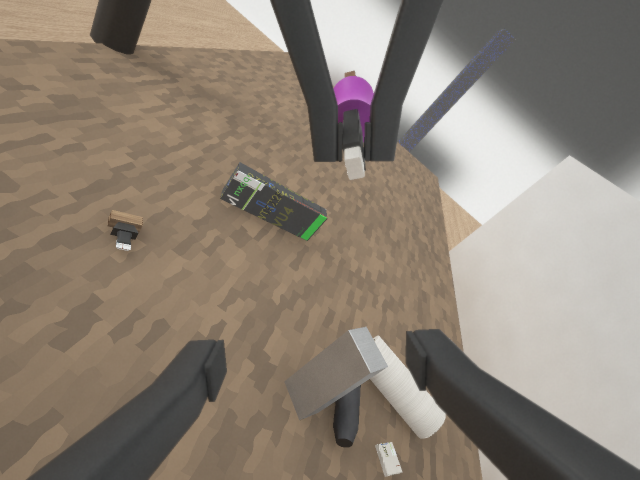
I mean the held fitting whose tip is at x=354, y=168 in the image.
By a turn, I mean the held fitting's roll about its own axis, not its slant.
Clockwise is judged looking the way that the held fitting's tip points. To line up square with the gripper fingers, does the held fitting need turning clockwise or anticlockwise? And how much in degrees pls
anticlockwise, 12.6 deg

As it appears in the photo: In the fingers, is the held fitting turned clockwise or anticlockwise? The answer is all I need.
anticlockwise

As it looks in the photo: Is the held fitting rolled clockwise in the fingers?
no
